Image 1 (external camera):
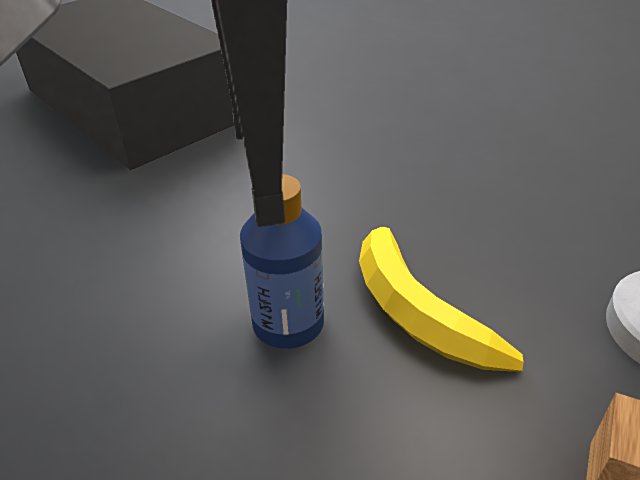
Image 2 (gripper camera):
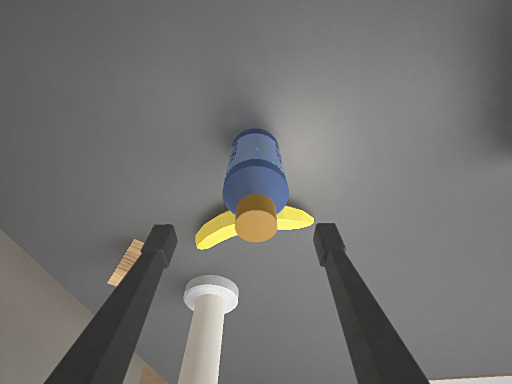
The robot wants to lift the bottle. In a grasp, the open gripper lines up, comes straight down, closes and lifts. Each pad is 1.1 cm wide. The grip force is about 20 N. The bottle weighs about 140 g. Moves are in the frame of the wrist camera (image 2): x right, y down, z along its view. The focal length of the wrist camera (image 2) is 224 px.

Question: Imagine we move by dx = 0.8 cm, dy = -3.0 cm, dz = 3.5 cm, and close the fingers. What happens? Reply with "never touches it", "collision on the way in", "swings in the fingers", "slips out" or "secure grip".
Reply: slips out

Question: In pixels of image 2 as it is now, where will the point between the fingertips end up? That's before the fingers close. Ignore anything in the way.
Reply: (259, 182)

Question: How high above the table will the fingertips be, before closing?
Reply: 8.7 cm

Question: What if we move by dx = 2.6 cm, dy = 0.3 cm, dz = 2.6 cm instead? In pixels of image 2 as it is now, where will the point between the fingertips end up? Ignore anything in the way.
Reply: (285, 229)

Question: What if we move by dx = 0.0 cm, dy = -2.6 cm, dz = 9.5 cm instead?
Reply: (250, 188)

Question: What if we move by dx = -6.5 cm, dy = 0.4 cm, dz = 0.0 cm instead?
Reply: (128, 239)

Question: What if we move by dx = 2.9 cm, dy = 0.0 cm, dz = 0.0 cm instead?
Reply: (297, 232)

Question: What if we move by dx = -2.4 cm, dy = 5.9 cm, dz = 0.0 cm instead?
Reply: (202, 339)

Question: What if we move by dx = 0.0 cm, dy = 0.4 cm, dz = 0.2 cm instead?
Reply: (245, 238)

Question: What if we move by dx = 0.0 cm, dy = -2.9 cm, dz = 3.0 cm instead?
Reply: (247, 183)

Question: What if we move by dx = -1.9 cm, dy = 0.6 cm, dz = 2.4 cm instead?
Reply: (219, 235)
